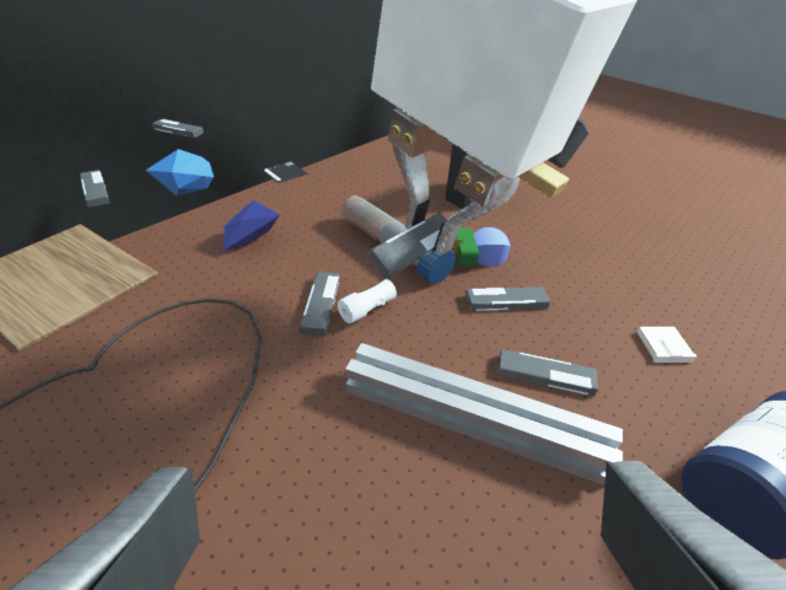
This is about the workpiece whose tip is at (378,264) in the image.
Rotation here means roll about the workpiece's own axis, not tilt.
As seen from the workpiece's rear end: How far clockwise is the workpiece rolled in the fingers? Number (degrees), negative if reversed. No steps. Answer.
-18
